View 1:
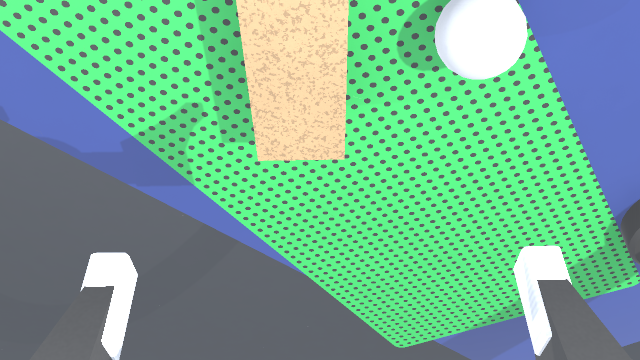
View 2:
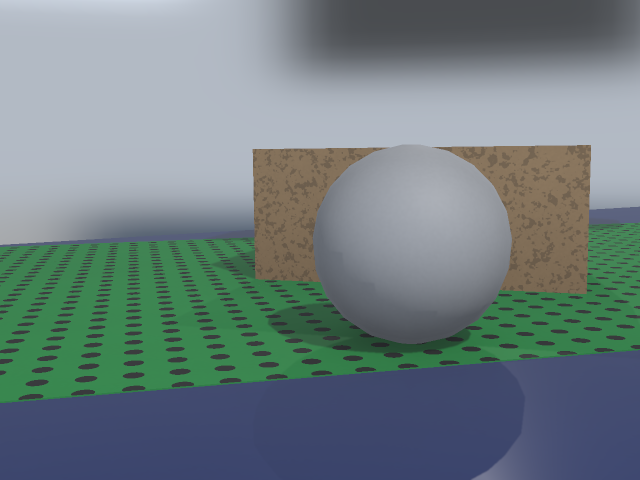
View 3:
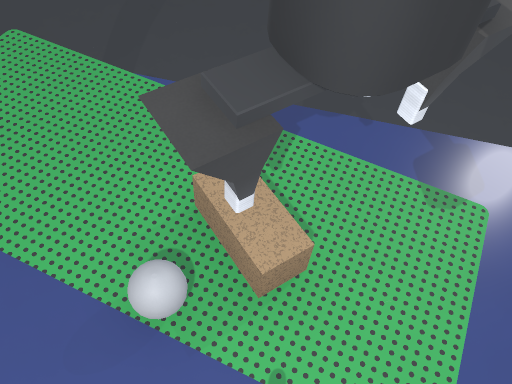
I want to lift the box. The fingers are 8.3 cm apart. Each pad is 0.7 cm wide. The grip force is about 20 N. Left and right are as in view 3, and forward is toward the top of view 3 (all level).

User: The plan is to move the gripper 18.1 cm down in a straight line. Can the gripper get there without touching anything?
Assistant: No
